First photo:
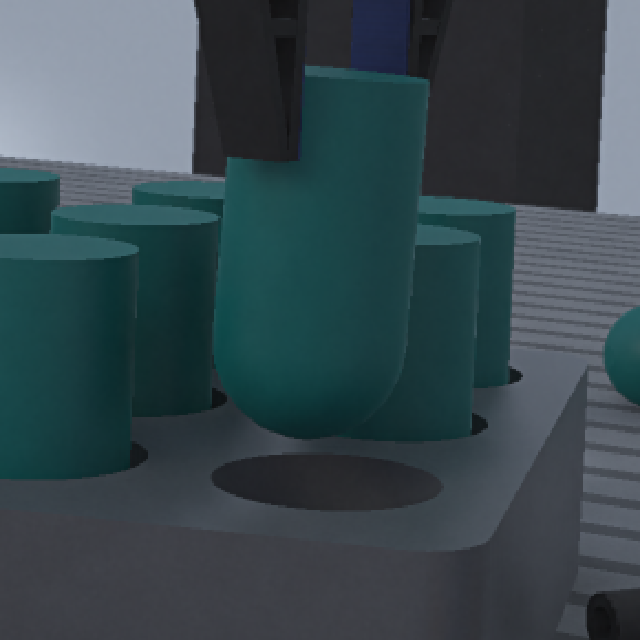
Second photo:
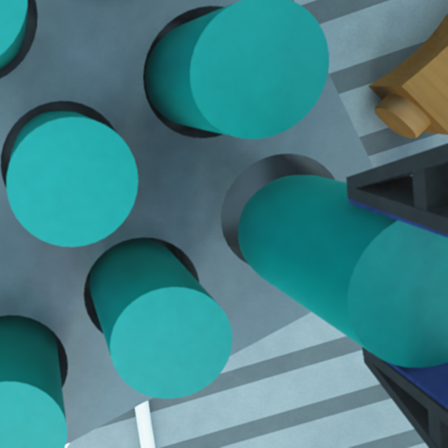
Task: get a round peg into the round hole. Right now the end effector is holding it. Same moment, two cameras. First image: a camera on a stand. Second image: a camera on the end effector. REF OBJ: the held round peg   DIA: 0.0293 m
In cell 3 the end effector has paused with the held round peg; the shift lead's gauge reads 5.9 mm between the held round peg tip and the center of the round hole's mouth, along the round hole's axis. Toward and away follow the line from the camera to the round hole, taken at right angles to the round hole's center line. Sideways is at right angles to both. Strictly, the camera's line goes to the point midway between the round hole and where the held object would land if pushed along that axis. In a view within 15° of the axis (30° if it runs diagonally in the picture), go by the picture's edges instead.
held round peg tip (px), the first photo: (301, 435)
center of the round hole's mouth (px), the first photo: (326, 480)
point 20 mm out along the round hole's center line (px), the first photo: (332, 347)
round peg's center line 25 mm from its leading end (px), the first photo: (315, 271)
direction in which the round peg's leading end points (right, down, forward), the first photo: [-0.09, 1.00, 0.04]
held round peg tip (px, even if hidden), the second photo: (271, 220)
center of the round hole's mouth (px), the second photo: (281, 213)
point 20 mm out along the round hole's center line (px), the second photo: (319, 232)
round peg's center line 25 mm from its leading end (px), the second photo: (326, 244)
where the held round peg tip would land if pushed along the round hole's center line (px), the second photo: (262, 215)
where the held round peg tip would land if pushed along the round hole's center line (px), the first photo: (299, 473)
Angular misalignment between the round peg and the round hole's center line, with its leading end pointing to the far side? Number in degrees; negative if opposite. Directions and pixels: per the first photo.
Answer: 0
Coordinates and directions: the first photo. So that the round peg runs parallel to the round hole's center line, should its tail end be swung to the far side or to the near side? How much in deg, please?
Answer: 0 deg
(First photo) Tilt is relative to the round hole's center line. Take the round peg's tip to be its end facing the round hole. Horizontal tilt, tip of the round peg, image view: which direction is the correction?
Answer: Right
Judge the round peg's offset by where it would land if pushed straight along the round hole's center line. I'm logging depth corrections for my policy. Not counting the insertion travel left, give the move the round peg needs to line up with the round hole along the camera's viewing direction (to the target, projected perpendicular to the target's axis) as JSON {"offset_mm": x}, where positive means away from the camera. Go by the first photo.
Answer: {"offset_mm": -3}
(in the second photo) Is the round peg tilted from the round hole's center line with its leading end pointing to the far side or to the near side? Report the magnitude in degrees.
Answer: near side, 1 deg
